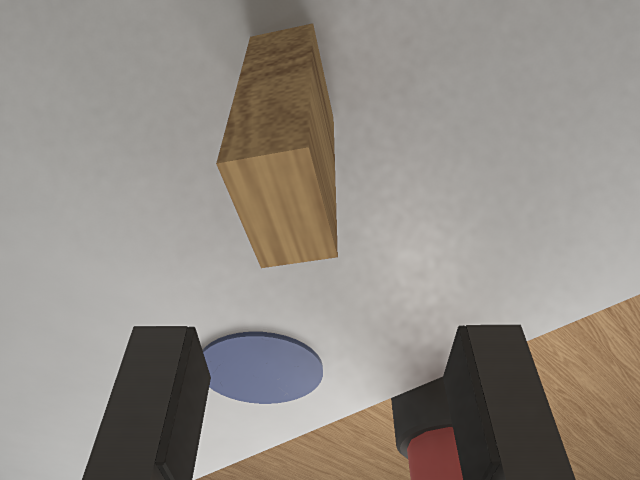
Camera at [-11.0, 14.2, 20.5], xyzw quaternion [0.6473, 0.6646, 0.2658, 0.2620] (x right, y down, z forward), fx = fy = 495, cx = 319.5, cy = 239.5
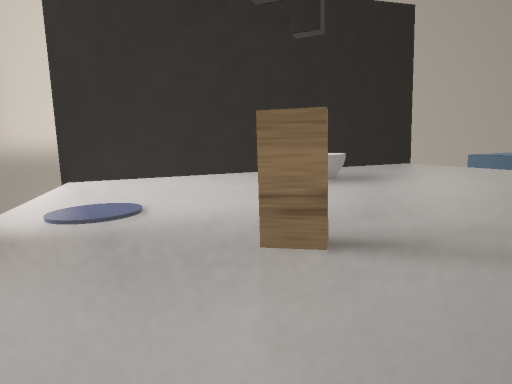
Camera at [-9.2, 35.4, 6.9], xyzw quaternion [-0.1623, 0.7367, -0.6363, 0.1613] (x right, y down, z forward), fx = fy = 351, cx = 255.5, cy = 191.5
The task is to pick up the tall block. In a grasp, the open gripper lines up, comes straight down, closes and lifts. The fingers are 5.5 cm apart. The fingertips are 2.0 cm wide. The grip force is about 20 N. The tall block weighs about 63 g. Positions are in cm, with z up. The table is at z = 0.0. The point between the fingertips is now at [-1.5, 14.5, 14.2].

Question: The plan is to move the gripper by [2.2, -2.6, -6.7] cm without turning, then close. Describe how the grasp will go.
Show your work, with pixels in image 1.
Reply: Open fingertips: [171, 224] and [327, 223]
Their height above the table: 7.5 cm
Way in: a finger hits the tall block at [328, 237].
Answer: A finger hits the tall block on the way in.
